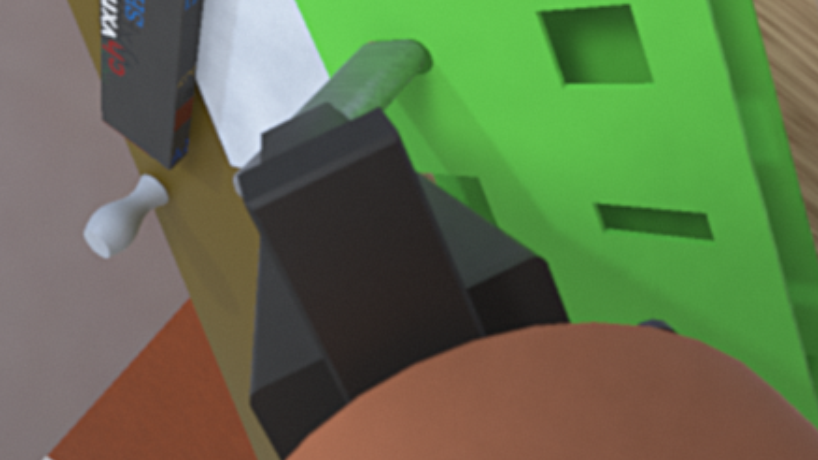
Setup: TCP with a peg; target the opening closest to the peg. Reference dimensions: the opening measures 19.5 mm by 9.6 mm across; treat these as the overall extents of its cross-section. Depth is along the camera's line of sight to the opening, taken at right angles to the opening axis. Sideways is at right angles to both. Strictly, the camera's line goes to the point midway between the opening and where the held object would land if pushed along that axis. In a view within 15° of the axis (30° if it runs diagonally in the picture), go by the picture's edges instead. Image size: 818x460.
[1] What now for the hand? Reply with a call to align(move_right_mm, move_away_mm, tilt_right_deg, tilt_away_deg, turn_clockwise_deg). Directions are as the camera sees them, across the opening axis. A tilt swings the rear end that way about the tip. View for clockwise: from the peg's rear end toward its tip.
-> align(1.1, 0.7, 0, 3, 0)
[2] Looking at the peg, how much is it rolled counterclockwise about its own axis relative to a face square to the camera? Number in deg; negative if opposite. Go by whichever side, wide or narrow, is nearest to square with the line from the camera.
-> -34
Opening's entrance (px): (396, 57)
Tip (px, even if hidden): (393, 53)
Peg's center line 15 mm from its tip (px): (362, 87)
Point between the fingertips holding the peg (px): (305, 140)
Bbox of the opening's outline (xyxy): [362, 38, 432, 74]
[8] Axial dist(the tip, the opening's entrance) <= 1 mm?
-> Yes
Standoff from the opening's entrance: 0.001 m
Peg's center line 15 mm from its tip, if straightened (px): (360, 89)
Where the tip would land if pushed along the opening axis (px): (394, 52)
